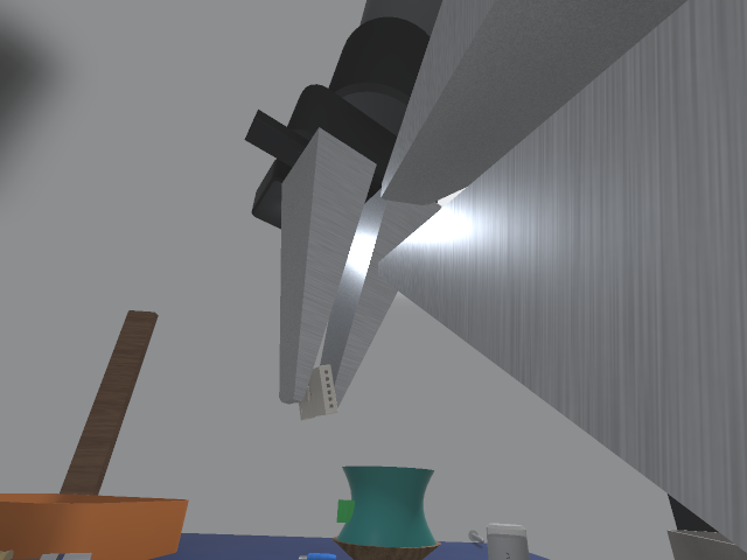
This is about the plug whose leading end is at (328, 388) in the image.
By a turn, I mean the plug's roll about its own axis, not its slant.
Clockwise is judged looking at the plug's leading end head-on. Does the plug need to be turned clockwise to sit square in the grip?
Yes
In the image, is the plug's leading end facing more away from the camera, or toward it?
Toward
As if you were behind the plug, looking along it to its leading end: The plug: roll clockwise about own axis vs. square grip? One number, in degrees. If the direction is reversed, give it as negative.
24.2
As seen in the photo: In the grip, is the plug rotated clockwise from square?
No
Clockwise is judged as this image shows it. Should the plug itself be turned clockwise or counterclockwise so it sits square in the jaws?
Clockwise
